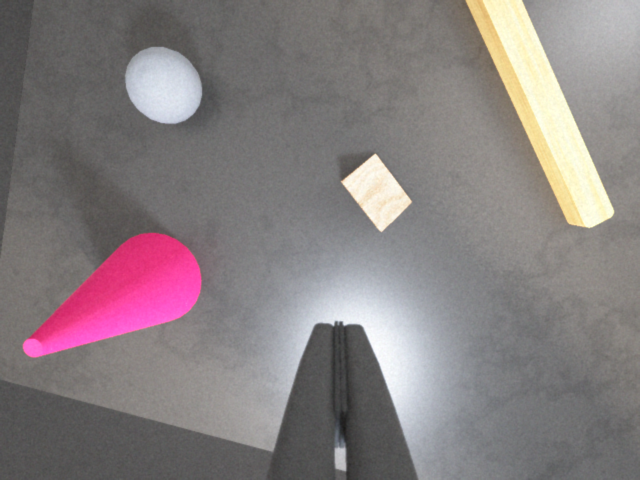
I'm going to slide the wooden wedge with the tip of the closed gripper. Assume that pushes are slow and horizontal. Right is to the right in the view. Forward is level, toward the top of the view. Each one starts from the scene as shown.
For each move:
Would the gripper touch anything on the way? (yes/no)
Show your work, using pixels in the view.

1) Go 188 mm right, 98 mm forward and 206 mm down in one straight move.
Path of the gripper's tip: (337, 338) to (551, 126)
Height above the table: 194 mm to -12 mm
After 250 mm, a finger hits the hammer at (545, 139).
Answer: yes

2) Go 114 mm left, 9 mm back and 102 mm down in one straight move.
Path of the gripper's tip: (337, 338) to (152, 279)
Height above the table: 194 mm to 92 mm
Nothing is in the way.
Answer: no

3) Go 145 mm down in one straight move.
Path of the gripper's tip: (337, 338) to (332, 252)
Height above the table: 194 mm to 50 mm
Nothing is in the way.
Answer: no
